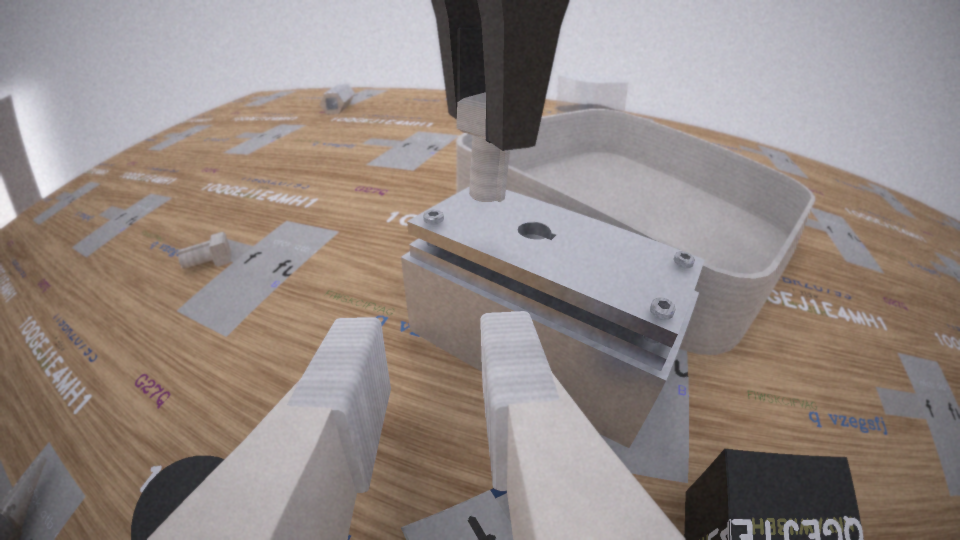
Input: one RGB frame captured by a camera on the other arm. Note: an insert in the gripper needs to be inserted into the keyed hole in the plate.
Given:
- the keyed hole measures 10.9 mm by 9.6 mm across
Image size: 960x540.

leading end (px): [484, 195]
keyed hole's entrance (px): [534, 230]
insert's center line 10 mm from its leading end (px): [487, 160]
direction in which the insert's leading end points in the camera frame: [-0.06, 0.78, 0.62]
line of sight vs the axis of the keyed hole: 60 degrees
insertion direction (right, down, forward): [-0.02, 0.81, 0.59]
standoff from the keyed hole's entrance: 10.8 mm
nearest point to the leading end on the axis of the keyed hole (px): [537, 195]
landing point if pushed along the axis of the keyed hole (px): [484, 230]
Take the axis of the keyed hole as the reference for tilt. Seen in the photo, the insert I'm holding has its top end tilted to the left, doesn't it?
No
